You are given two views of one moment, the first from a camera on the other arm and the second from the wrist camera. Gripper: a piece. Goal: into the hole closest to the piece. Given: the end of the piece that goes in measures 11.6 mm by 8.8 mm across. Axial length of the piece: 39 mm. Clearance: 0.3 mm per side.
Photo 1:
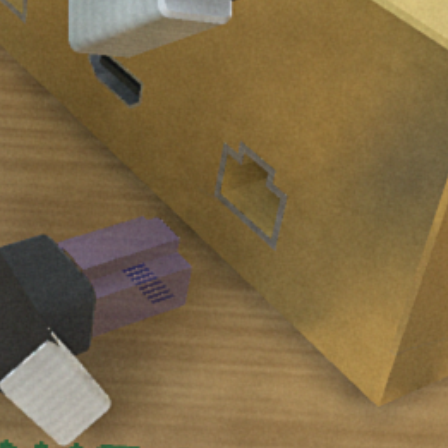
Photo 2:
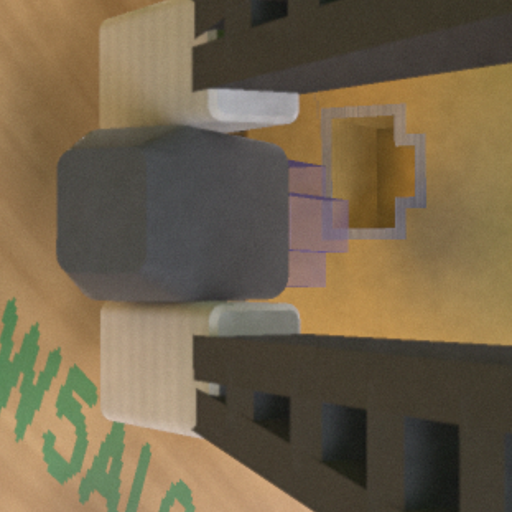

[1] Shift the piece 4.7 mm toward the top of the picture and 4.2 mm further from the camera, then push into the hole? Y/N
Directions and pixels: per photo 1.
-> Yes. It's already straight, so go ahead.
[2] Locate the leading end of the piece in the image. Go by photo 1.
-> (165, 259)
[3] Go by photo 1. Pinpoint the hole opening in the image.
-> (249, 195)
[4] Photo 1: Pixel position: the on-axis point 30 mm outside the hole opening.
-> (69, 254)
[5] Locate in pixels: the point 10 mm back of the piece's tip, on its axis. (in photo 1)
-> (101, 280)
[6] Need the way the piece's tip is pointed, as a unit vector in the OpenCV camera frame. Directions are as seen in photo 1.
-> [0.87, -0.28, 0.41]
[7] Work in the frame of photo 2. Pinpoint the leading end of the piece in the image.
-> (295, 227)
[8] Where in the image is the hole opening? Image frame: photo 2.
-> (363, 172)
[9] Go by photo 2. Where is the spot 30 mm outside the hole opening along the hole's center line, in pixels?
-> (252, 156)
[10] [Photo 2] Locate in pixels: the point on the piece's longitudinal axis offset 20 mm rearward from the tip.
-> (207, 219)
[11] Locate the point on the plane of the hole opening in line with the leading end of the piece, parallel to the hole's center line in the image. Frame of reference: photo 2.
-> (360, 230)
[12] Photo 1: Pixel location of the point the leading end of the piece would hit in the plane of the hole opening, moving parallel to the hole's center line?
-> (276, 221)
